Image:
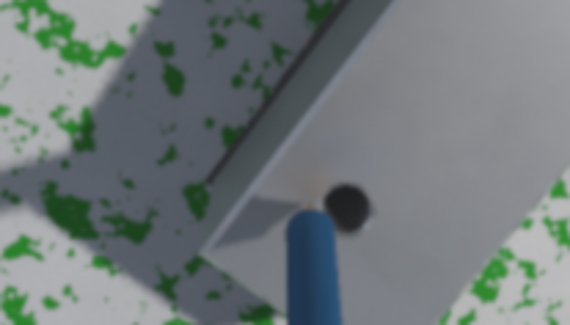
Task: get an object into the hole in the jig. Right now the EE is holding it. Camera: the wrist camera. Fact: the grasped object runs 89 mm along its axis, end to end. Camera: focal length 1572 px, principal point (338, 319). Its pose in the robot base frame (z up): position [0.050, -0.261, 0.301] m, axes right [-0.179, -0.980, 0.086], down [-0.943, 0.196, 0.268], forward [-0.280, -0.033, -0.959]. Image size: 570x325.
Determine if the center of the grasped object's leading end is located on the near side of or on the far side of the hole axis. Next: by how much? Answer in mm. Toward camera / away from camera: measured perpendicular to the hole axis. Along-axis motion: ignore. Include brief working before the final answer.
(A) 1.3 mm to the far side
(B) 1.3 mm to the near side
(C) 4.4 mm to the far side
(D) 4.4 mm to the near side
Leading end at (308, 207), hole at (346, 210)
Gap along the axis ≈ 1.9 mm
Pushed straight in, it lands at (309, 203)
Its miss has a component of 7.4 px to the near side
Scale that way ≈ 5.83 px/mm
Offset = 7.4 / 5.83 = 1.3 mm
Answer: B
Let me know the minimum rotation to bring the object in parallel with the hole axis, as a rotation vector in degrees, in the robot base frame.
[0, 5, 0]
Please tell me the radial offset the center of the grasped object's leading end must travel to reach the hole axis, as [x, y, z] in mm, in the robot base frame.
[-2.2, -5.8, 0.3]
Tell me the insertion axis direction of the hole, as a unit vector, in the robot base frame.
[0.08, -0.09, -0.99]
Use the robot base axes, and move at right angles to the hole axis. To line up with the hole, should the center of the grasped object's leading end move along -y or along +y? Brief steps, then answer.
Move right ≈ 6.1 mm, along [-0.16, -0.98, 0.07]
Move to the far side ≈ 1.3 mm, along [-0.98, 0.15, -0.09]
y: 6.1 × -0.98 + 1.3 × 0.15 = -5.8 mm
Answer: -y
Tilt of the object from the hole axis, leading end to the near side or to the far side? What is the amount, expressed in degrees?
5 degrees to the near side
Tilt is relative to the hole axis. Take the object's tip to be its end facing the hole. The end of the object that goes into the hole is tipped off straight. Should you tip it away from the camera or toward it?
away
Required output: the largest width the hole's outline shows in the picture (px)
50
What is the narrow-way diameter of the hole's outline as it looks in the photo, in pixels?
47
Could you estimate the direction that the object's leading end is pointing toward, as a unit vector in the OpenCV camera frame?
[-0.04, -0.44, 0.90]
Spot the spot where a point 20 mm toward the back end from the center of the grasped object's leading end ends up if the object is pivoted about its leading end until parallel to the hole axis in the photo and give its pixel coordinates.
(308, 246)
